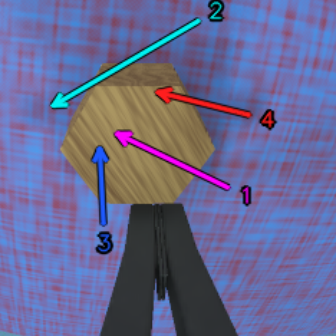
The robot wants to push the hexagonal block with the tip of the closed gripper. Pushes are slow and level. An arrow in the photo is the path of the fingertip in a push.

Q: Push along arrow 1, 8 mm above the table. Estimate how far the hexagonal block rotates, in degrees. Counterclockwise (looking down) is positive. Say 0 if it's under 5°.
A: -42
